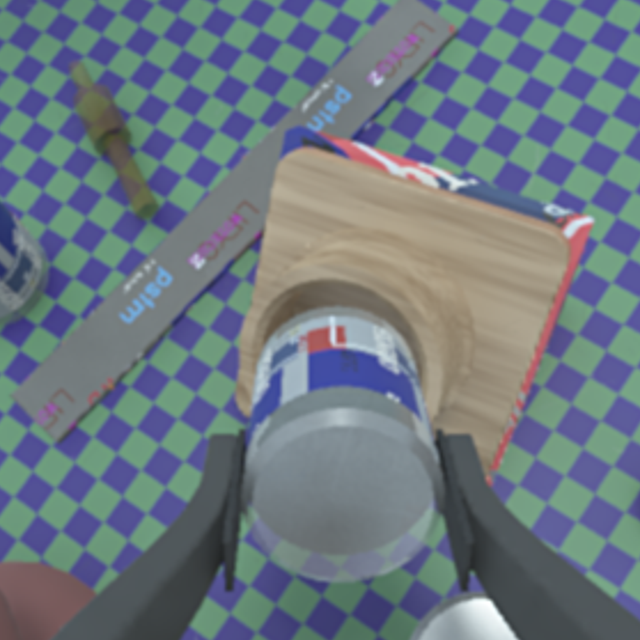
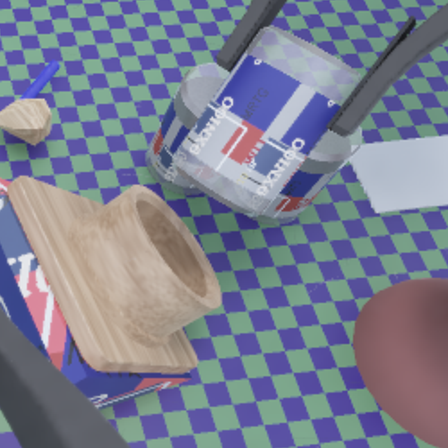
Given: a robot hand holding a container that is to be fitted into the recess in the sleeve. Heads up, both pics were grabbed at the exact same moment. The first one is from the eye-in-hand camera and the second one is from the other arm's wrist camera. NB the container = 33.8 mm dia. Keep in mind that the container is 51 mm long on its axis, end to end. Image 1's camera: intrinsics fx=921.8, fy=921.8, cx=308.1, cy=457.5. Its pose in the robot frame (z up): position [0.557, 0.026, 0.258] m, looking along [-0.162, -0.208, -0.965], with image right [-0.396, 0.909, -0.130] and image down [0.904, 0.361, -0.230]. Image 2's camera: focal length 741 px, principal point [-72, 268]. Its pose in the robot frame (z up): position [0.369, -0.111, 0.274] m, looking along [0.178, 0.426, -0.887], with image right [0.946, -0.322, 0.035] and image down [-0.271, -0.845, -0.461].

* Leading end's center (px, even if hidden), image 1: [335, 379]
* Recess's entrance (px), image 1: [336, 370]
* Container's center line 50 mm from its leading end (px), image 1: [343, 504]
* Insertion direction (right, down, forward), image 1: [0.37, -0.45, 0.82]
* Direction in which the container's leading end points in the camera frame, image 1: [0.00, -0.49, 0.87]
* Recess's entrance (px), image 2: [176, 244]
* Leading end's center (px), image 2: [212, 190]
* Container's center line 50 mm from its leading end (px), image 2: [313, 52]
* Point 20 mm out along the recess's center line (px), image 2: [226, 212]
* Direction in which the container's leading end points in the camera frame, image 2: [-0.46, 0.80, 0.39]
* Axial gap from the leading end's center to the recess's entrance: 21.8 mm
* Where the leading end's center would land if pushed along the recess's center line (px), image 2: [157, 227]
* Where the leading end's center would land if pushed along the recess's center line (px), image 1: [367, 343]
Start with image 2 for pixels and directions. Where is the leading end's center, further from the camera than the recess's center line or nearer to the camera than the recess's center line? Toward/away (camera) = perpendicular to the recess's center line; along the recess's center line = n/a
Nearer
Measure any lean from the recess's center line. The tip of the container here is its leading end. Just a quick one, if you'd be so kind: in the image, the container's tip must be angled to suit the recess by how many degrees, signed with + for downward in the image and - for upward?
-21.1°
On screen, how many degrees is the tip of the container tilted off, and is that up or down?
21.1°, down
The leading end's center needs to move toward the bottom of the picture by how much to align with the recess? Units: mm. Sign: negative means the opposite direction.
8.5
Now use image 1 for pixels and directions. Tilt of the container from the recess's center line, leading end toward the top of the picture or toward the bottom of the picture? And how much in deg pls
Up, 0.3°
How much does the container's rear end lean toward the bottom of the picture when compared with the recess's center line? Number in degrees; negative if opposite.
0.3
